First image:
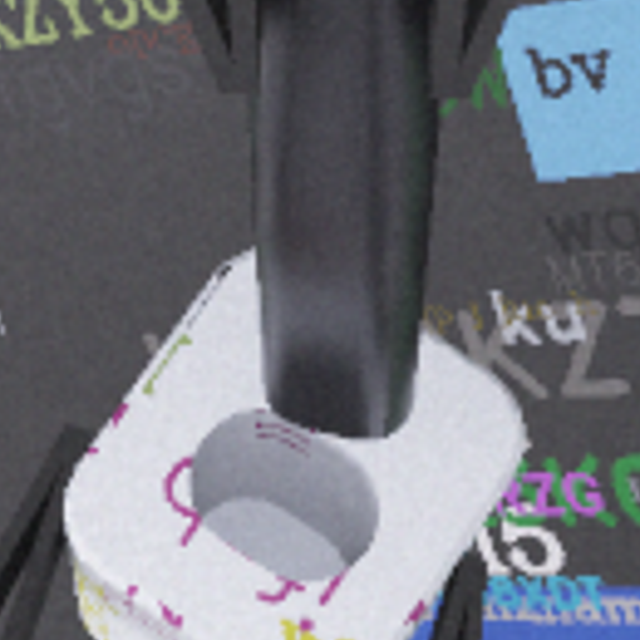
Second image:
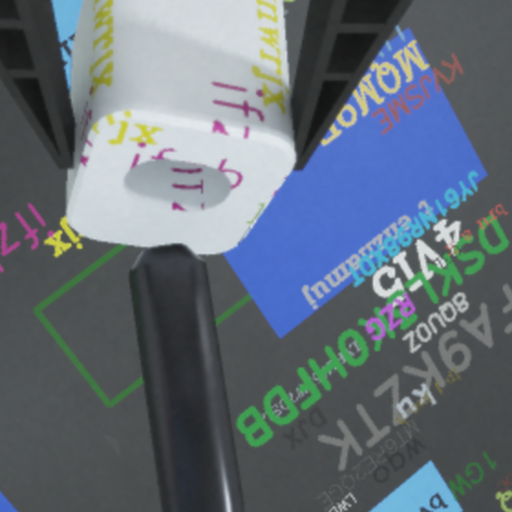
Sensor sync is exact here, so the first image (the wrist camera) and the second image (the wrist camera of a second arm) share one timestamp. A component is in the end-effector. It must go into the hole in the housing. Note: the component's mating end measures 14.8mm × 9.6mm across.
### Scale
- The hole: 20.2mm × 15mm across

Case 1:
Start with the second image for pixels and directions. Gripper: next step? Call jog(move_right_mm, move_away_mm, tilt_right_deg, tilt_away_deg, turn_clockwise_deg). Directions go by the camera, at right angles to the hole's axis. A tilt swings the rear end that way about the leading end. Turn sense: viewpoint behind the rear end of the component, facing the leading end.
jog(2.7, -7.3, -7, -9, 18)
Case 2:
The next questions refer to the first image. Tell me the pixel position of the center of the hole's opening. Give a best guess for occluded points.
(284, 495)
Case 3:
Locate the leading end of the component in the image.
(338, 409)
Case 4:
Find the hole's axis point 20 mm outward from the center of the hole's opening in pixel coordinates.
(297, 438)
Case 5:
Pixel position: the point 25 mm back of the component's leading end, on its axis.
(341, 273)
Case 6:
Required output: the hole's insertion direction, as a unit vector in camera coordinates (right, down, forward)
[-0.09, 0.15, 0.98]
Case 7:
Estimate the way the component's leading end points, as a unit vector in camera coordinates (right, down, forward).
[-0.01, 0.33, 0.94]
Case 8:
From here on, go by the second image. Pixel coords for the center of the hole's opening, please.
(177, 186)
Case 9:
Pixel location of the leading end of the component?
(164, 250)
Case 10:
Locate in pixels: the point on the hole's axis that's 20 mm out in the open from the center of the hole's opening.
(180, 283)
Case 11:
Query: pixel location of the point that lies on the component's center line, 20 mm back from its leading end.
(179, 351)
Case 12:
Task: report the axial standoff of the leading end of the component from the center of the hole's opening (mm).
9.0 mm
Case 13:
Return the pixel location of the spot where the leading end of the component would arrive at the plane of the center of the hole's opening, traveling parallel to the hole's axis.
(163, 209)
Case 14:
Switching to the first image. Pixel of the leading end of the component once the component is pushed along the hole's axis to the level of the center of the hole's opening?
(331, 436)
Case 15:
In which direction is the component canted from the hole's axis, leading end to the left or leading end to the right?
right
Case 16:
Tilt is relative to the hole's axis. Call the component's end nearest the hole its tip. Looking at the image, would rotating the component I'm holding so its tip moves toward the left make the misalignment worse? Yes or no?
No
